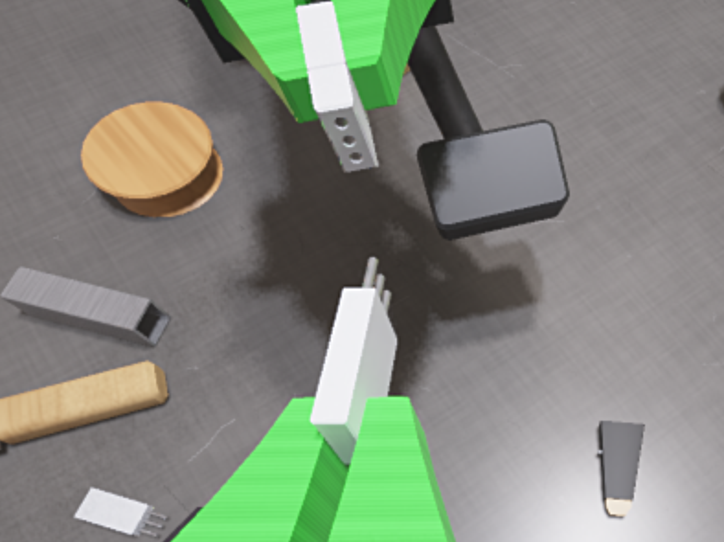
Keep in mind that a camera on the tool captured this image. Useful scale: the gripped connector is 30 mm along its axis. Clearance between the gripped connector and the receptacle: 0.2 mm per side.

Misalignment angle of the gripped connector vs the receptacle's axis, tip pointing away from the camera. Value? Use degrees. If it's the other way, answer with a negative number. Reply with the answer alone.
8
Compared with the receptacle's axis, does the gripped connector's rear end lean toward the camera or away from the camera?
Toward
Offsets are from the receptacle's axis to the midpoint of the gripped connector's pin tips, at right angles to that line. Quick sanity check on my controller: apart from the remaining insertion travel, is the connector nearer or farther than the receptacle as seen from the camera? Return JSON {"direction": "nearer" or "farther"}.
{"direction": "farther"}
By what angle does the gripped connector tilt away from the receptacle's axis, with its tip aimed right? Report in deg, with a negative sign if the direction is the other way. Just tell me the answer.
17
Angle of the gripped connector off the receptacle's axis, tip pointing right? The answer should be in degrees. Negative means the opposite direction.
17
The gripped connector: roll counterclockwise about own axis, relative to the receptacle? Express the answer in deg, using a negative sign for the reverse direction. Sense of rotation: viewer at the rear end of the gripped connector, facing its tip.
0
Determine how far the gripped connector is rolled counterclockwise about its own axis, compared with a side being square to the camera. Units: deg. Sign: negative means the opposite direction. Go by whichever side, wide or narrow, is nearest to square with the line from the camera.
25
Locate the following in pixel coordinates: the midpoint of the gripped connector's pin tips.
(380, 277)
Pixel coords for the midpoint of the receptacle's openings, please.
(349, 141)
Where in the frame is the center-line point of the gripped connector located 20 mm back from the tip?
(358, 381)
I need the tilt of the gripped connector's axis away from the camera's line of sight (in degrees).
47
